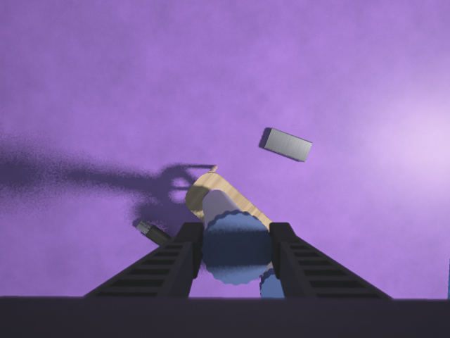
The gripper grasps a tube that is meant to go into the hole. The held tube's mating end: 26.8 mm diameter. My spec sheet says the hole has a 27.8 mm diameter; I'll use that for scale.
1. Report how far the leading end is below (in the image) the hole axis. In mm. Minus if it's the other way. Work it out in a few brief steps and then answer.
Leading end at [216, 204], hole at [216, 202]
Gap along the axis ≈ 20.8 mm
Pushed straight in, it lands at [218, 199]
Its miss has a component of 3.9 px up in the image
Scale that way ≈ 0.98 px/mm
Offset = 3.9 / 0.98 = 4.0 mm
Final answer: -4.0
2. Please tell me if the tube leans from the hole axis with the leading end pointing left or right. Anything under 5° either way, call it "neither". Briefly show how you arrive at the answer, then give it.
Leading end at [216, 204]
50 mm back along its center line: [221, 214]
If it were straight, that would be at [210, 221]
The difference has a component of 11.0 px right
At about 1.33 px/mm, that's 11.0 / 1.33 = 8.3 mm
Its tail end leans asin(8.3 / 50) = 10° that way, so its leading end points left
Final answer: left
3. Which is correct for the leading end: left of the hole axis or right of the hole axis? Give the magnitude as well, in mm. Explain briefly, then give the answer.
Leading end at [216, 204], hole at [216, 202]
Gap along the axis ≈ 20.8 mm
Pushed straight in, it lands at [218, 199]
Its miss has a component of 2.7 px right
Scale that way ≈ 1.0 px/mm
Offset = 2.7 / 1.0 = 2.7 mm
Final answer: 2.7 mm right
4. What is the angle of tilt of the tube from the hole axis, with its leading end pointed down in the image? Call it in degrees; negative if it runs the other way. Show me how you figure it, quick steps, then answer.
Leading end at [216, 204]
50 mm back along its center line: [221, 214]
If it were straight, that would be at [210, 221]
The difference has a component of 6.0 px up in the image
At about 1.29 px/mm, that's 6.0 / 1.29 = 4.7 mm
Its tail end leans asin(4.7 / 50) = 5° that way, so its leading end points down in the image
Final answer: 5
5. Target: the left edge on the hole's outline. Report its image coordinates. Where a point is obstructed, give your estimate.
[202, 202]
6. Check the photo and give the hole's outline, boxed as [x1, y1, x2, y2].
[202, 189, 229, 216]
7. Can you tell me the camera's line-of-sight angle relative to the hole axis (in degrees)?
15
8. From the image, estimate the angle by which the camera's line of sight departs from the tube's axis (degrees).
10
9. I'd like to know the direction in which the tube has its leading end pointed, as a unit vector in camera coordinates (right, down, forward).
[-0.12, -0.04, 0.99]
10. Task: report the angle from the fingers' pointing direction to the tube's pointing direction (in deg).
10
